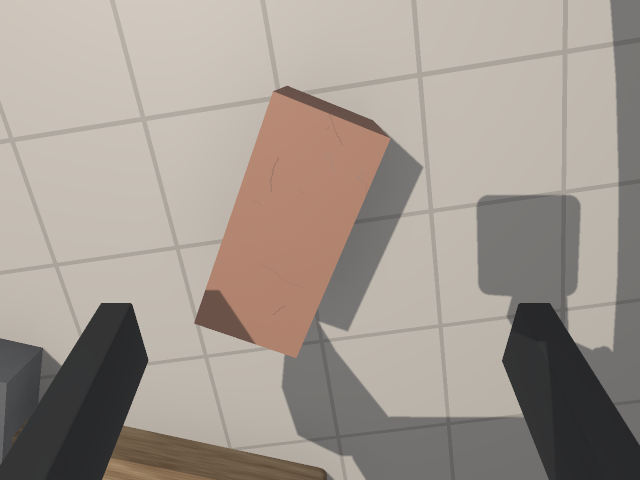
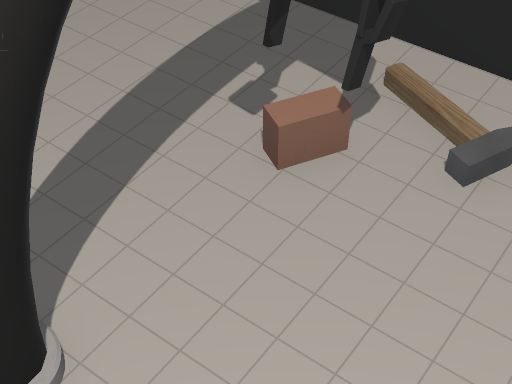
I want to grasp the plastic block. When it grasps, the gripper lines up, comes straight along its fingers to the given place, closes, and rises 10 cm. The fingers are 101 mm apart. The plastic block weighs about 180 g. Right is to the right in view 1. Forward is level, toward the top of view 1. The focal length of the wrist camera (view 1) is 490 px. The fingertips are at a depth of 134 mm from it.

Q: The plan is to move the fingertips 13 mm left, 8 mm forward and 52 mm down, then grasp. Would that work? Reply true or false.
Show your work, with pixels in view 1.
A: Open fingertips: (152, 242) and (425, 242)
Their height above the table: 45 mm
Way in: clear.
The fingers overlap it by 19 mm from their tips.
Width at the pads: 48 mm
Once gripped, the pads press on it about 5° from head-on.
Weight: about 180 g
Center of mass: (291, 212)
The pads can hold that.
Answer: true
